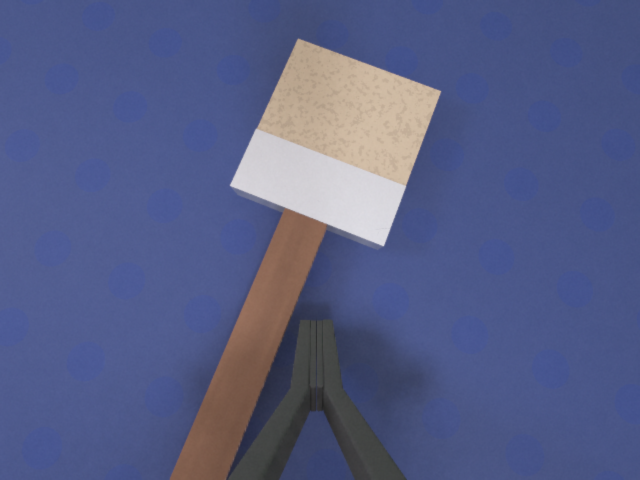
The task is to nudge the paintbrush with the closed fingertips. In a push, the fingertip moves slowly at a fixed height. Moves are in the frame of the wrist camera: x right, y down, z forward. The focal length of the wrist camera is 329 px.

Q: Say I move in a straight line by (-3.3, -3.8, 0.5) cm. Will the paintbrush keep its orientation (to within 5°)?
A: No.

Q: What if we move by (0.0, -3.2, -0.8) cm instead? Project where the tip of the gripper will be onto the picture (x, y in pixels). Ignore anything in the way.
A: (316, 250)

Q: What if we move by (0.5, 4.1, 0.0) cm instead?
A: (328, 436)

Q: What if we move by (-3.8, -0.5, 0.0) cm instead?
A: (218, 320)

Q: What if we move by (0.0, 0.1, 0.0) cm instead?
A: (316, 333)
